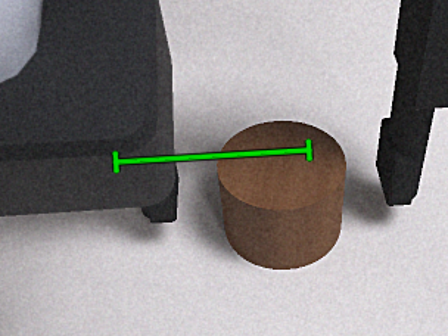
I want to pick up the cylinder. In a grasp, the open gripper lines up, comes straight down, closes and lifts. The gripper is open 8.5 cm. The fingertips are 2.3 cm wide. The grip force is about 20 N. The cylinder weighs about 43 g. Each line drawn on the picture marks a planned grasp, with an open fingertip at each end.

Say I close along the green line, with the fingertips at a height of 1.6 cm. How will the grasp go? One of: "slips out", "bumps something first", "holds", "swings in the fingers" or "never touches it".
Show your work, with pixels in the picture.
Open fingertips: (115, 162) and (309, 150)
Way in: a finger hits the cylinder at (316, 134).
Answer: bumps something first
